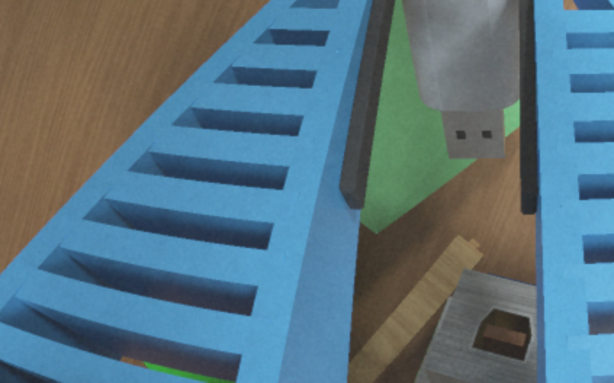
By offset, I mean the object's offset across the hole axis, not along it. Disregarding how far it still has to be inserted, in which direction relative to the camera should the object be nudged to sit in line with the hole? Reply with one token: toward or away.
toward
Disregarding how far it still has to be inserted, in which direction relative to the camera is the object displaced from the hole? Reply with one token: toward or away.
away
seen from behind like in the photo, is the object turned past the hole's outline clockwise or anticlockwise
anticlockwise
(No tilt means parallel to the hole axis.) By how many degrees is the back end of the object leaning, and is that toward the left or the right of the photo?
2°, toward the left.
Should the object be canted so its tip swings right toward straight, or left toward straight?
Left
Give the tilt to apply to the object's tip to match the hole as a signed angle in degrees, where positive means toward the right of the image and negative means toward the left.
-2°
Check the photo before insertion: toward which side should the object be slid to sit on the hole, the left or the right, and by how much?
The right, 2 mm
